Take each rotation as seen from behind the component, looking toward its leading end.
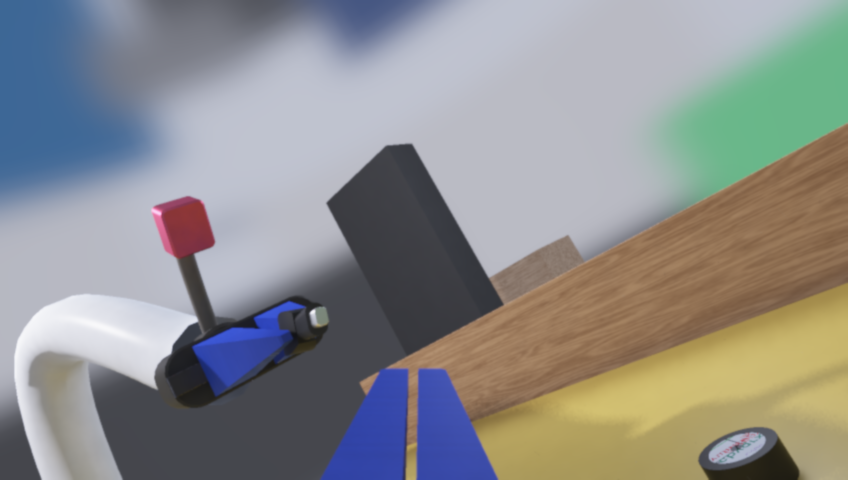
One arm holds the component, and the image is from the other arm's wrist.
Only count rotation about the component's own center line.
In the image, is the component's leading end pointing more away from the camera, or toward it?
Toward
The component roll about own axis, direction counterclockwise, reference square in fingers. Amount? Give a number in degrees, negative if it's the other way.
15.3
